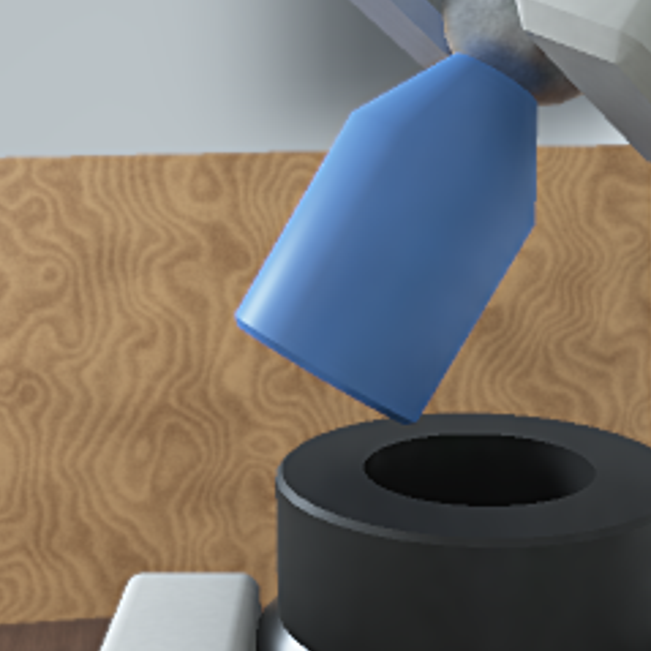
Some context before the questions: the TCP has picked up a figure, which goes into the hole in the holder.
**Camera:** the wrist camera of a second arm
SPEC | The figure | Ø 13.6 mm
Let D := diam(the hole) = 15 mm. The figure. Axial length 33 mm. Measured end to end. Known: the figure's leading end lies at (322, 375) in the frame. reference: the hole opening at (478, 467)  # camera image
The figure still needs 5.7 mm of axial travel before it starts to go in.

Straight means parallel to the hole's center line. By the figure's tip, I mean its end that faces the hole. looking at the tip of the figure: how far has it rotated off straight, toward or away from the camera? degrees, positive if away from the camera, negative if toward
-14°
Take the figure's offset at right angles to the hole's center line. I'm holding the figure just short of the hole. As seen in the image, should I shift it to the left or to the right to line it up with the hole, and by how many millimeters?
To the right, 10 mm
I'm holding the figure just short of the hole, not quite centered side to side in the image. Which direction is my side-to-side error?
Leftward.
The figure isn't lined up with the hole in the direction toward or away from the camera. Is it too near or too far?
Too far
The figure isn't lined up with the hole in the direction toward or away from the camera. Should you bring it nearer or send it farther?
Nearer
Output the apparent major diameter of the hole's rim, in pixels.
231 px
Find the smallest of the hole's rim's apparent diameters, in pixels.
72 px
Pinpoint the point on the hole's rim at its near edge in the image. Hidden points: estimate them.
(484, 506)
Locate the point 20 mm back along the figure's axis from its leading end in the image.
(483, 102)
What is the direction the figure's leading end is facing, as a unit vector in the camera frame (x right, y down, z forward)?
[-0.51, 0.85, 0.10]
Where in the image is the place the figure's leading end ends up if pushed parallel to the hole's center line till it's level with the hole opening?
(323, 459)
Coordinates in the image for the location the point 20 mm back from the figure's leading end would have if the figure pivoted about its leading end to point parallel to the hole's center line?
(320, 51)
